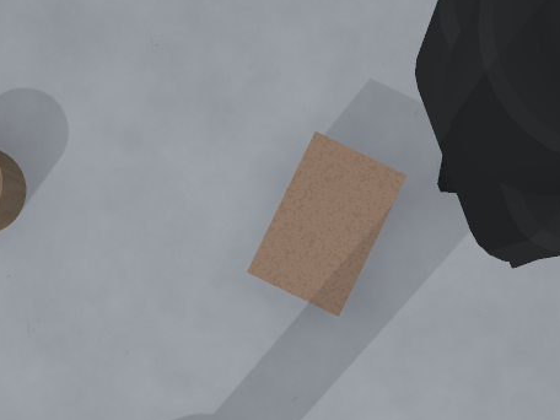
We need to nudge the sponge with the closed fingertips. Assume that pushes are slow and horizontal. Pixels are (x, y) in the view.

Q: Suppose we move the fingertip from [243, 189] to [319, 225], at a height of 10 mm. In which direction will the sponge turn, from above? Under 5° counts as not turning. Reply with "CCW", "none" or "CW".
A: none

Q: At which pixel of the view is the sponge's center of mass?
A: [327, 226]

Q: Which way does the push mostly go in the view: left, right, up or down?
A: right
